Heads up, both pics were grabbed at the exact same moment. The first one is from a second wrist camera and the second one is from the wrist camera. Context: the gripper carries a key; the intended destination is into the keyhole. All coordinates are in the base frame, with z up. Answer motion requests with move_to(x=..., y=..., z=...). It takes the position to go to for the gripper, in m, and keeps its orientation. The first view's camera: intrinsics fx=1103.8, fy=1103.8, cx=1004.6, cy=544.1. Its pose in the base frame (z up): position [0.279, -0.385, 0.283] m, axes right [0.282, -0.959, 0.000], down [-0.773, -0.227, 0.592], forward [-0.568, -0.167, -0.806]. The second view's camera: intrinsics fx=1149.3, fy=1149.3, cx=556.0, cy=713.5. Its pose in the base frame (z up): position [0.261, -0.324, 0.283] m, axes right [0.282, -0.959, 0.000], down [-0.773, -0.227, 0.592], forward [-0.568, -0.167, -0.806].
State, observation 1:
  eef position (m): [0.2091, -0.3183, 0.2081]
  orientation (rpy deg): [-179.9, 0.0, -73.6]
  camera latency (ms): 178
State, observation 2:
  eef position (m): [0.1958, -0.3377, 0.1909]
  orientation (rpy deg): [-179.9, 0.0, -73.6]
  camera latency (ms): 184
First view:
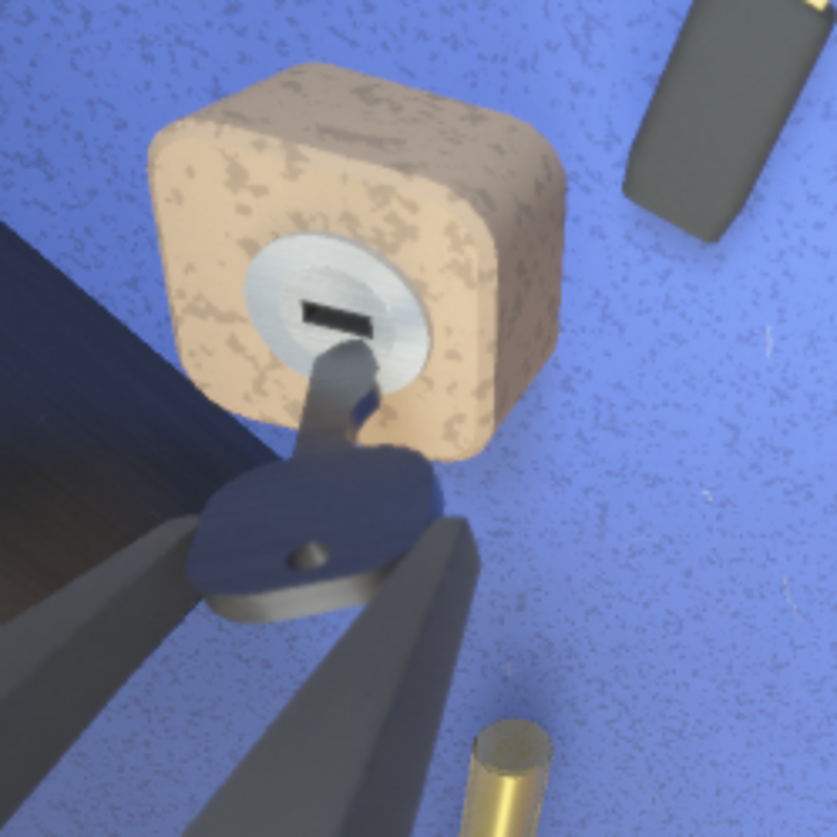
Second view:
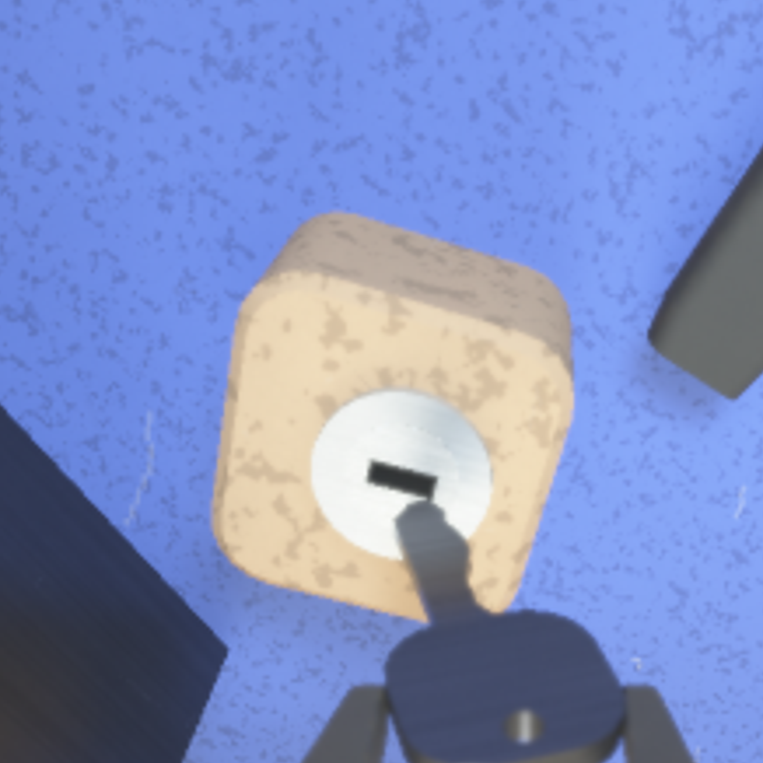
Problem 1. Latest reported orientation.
[-179.9, 0.0, -73.6]
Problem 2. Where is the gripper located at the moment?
[0.1958, -0.3377, 0.1909]
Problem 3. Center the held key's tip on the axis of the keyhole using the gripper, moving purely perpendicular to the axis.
move_to(x=0.1981, y=-0.3348, z=0.1909)
